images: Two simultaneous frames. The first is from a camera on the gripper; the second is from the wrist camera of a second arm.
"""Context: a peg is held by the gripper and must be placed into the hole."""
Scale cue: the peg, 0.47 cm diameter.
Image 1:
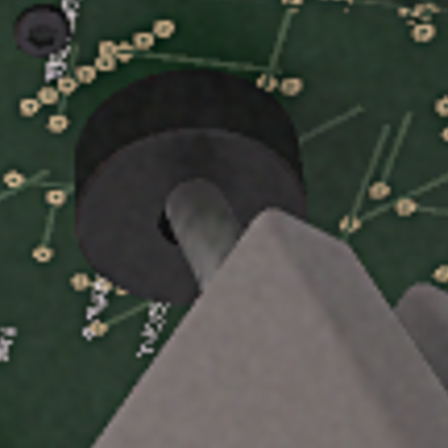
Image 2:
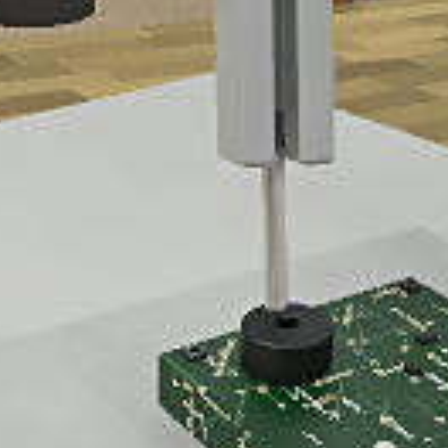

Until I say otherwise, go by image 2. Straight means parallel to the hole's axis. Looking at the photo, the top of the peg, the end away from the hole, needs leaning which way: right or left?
right

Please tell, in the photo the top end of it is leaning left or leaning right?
left

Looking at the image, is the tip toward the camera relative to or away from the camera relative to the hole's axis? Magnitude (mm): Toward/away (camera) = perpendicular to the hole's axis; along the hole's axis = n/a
away, 3 mm

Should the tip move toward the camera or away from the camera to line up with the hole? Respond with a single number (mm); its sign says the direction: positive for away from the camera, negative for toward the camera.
-3

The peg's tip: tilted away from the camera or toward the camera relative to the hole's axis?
toward

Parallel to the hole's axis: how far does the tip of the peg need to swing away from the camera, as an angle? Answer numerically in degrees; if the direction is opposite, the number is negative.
+16

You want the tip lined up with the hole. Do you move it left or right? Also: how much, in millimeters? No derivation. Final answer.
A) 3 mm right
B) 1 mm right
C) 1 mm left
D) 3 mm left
A

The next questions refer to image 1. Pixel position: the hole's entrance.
(189, 223)

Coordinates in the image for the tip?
(194, 205)

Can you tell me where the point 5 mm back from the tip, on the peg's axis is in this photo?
(208, 231)

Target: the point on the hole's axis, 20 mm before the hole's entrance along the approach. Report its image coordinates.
(201, 386)

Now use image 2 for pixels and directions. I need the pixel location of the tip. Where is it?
(275, 306)

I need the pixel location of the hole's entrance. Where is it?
(287, 323)

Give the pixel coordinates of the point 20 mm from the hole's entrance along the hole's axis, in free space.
(292, 232)

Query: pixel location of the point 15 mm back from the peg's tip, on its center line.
(274, 233)

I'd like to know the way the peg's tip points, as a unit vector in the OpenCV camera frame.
[0.01, 0.99, 0.12]

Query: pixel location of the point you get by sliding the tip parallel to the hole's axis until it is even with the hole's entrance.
(275, 316)

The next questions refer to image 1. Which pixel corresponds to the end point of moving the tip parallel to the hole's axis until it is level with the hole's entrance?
(193, 189)

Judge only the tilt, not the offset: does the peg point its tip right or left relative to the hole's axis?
left

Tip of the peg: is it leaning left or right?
Left.
